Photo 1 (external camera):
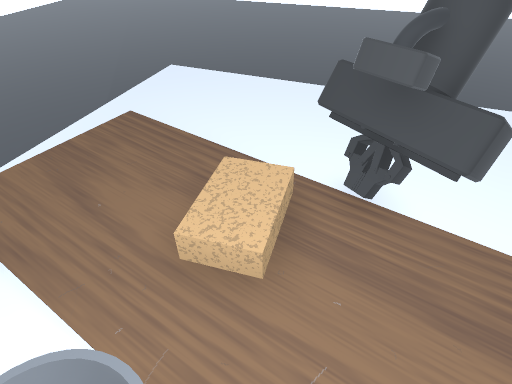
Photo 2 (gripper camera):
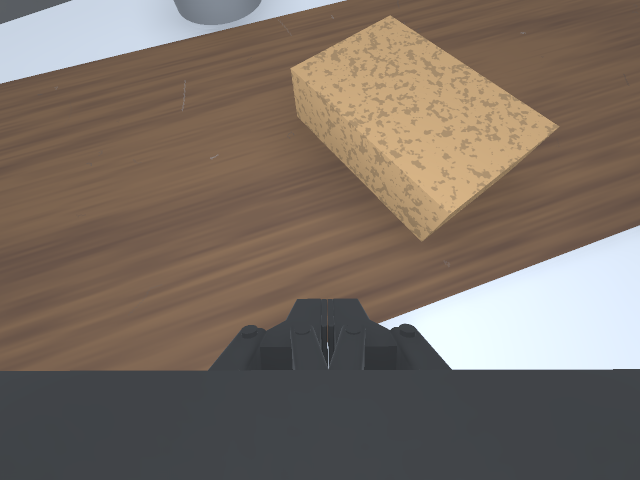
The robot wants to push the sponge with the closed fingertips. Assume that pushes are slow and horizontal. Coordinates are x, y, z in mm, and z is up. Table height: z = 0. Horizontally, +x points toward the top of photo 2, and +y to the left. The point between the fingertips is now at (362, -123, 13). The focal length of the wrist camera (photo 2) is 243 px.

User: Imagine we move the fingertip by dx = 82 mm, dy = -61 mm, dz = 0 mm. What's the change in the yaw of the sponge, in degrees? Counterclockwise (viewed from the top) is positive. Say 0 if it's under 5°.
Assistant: 35

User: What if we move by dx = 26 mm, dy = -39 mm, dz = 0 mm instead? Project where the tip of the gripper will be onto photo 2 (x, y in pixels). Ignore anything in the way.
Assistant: (416, 254)
